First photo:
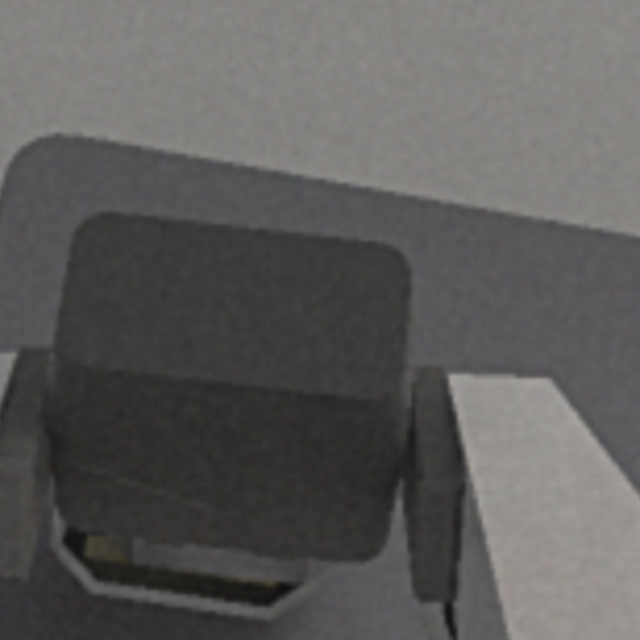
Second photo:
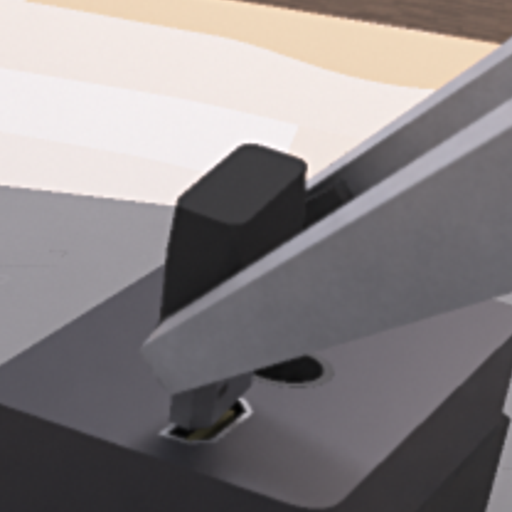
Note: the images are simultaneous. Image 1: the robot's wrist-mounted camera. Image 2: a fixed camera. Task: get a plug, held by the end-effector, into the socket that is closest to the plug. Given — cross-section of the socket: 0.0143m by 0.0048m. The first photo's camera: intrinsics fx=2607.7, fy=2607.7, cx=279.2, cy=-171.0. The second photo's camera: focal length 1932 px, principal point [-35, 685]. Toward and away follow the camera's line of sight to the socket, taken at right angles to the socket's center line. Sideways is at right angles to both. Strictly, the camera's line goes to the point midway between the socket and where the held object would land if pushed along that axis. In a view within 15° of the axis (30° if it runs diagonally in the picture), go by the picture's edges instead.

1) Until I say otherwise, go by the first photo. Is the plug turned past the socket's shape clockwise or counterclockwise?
clockwise
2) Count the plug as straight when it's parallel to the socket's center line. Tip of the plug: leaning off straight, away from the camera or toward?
Away
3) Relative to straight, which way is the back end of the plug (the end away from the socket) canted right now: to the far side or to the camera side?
Camera side
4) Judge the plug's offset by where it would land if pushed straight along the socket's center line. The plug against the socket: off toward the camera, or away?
away
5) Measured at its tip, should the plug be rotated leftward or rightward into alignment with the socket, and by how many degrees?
Leftward, 10°
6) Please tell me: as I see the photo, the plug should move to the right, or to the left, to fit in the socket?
To the left
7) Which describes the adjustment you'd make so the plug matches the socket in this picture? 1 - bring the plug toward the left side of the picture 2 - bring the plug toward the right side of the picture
1
